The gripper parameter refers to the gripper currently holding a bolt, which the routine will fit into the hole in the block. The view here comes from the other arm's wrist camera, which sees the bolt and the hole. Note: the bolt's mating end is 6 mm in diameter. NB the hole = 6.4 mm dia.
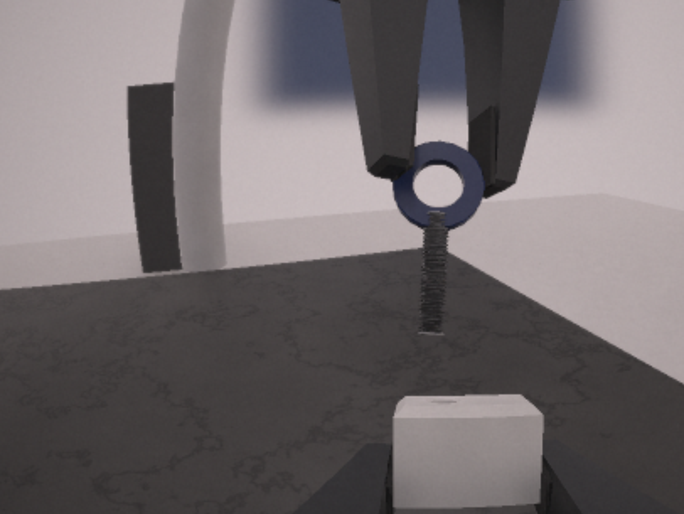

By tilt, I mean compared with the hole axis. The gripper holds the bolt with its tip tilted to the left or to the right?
The tip is tilted to the left.
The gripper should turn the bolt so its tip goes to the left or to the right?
So the tip goes to the right.
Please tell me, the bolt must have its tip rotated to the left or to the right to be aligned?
To the right.
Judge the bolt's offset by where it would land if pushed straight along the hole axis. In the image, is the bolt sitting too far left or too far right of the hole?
Left
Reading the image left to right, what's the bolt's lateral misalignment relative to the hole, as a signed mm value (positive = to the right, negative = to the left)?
-2.9 mm
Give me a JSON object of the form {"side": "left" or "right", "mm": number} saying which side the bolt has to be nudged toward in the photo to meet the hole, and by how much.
{"side": "right", "mm": 2.9}
